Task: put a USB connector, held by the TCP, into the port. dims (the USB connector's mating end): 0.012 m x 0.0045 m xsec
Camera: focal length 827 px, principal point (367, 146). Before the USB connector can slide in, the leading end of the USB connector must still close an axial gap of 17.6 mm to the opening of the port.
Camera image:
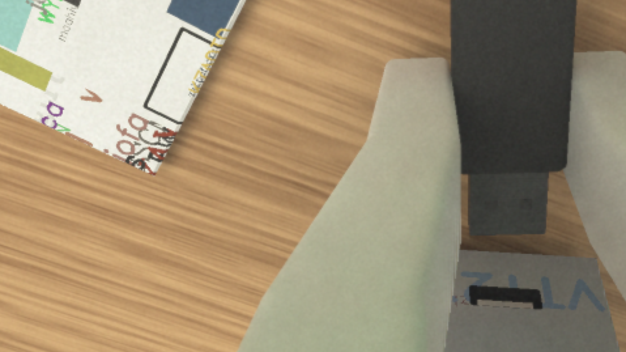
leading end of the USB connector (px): (506, 228)
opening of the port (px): (505, 297)
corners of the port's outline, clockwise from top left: (468, 285), (539, 289), (543, 309), (470, 305)
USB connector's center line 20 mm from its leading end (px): (508, 114)
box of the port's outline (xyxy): [468, 285, 543, 309]
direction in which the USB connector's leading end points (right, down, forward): [0.05, 0.89, 0.45]
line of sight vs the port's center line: 48°
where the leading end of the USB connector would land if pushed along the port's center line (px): (494, 308)
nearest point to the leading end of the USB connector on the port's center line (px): (518, 217)

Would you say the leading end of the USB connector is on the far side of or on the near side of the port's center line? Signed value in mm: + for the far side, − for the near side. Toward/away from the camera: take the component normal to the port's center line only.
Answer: -3.3

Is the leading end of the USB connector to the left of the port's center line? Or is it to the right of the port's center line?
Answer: left

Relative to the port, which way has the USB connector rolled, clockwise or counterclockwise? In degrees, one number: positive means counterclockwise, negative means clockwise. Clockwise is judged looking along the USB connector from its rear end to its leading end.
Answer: +2

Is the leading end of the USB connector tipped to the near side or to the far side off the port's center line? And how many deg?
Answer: near side, 5°

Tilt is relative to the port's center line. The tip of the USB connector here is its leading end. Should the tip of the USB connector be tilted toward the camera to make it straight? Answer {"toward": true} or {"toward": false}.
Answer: {"toward": false}

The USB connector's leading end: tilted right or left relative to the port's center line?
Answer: right
